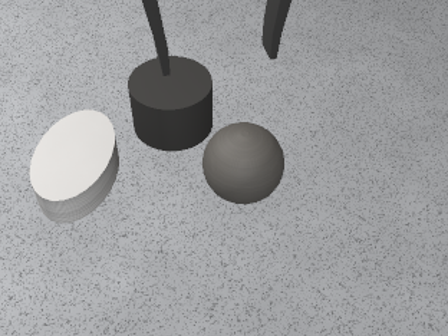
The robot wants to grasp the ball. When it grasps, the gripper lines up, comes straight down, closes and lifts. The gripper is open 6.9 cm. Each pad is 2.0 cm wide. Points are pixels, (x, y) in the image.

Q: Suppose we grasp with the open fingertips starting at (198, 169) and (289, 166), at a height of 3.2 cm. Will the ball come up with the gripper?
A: Yes.
